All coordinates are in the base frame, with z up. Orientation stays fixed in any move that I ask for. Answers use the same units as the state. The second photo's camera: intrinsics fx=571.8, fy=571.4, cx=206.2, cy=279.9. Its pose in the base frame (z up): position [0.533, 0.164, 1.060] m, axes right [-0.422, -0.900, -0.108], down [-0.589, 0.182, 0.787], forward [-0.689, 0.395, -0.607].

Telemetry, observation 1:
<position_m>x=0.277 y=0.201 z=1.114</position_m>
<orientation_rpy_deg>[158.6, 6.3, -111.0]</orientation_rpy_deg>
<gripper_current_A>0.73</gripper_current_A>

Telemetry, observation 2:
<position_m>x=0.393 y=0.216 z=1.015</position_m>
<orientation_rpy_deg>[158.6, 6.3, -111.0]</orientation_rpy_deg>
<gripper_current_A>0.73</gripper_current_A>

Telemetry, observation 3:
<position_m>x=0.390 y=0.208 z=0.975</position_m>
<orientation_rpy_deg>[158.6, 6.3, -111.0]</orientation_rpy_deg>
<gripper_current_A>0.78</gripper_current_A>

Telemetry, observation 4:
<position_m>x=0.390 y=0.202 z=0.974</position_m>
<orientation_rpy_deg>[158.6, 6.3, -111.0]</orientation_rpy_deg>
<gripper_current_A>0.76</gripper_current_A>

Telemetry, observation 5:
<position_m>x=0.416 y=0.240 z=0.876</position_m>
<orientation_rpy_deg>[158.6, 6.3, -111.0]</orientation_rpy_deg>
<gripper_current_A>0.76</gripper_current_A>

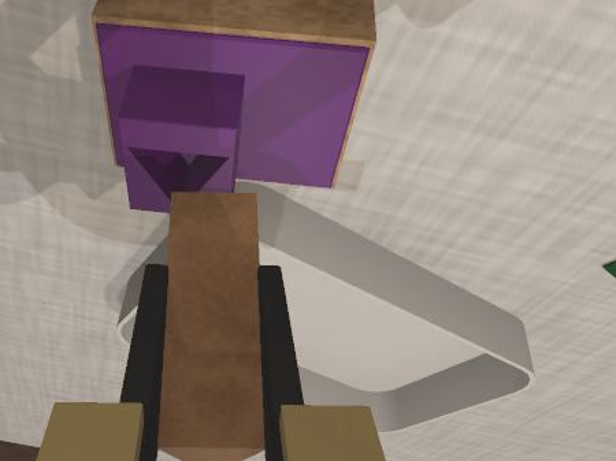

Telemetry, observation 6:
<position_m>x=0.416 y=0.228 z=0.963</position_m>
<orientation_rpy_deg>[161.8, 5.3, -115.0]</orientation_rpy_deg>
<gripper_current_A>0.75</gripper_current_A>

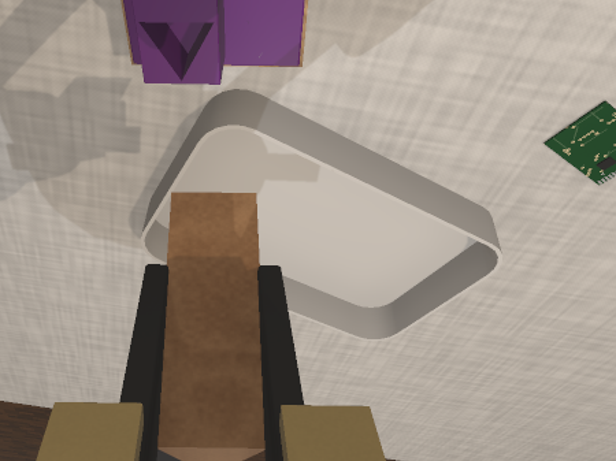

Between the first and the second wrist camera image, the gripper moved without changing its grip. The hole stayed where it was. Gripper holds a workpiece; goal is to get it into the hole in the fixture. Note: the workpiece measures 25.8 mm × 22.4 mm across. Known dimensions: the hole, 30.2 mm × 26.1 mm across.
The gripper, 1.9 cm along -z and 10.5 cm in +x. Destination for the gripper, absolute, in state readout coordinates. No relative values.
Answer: x=0.521 y=0.228 z=0.944

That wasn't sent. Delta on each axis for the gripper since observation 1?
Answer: x=0.139 y=0.027 z=-0.151
